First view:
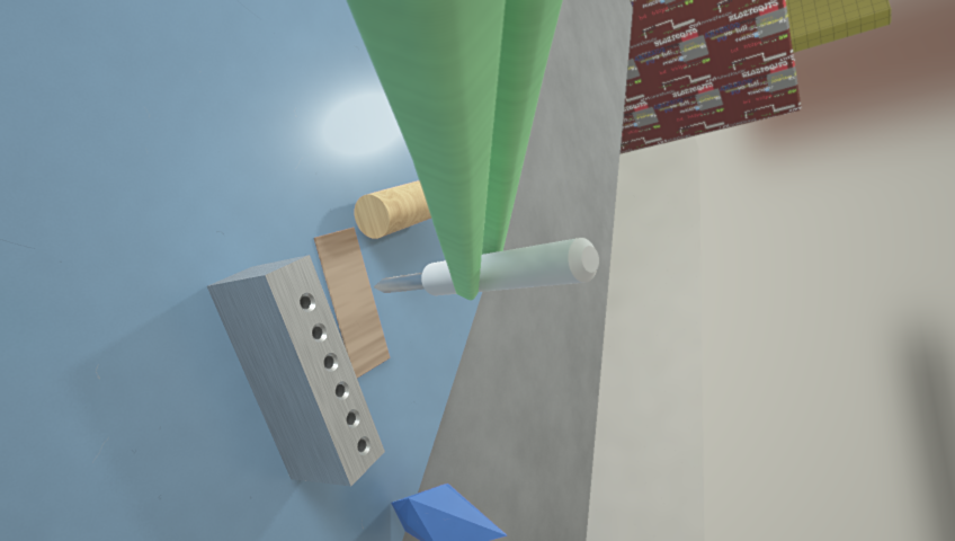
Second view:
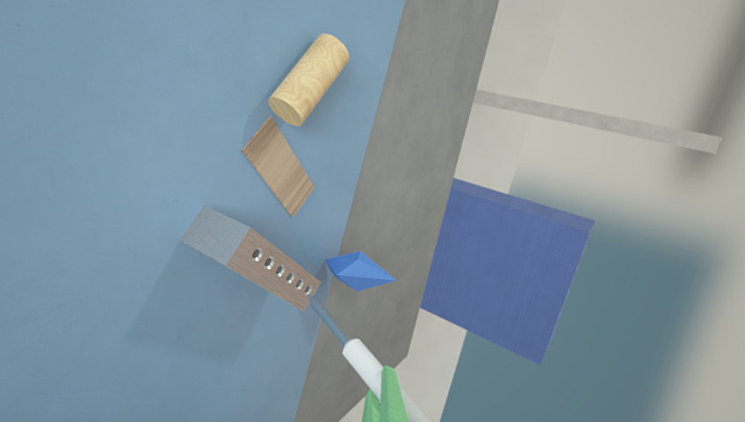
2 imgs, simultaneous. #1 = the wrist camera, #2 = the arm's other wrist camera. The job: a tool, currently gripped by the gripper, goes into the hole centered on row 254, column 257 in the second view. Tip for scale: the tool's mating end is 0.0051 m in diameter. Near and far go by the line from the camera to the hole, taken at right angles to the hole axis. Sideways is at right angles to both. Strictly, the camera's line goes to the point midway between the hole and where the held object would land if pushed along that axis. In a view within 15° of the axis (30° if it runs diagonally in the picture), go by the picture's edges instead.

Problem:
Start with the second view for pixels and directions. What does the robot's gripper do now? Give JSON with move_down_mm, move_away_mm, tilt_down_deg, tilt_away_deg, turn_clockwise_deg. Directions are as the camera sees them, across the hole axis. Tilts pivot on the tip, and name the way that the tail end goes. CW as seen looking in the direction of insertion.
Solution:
{"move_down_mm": -6.2, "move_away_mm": 4.6, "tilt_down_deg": -18, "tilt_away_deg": 6, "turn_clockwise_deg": 0}
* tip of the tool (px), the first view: (374, 287)
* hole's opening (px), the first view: (307, 302)
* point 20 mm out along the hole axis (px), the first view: (342, 297)
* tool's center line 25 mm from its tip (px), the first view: (412, 282)
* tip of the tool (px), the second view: (307, 294)
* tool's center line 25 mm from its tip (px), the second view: (335, 328)
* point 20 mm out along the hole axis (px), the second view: (283, 268)
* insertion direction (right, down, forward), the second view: [-0.83, -0.31, 0.46]
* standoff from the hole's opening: 4.39 cm
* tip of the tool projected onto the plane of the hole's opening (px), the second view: (247, 262)
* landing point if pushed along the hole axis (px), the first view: (292, 299)
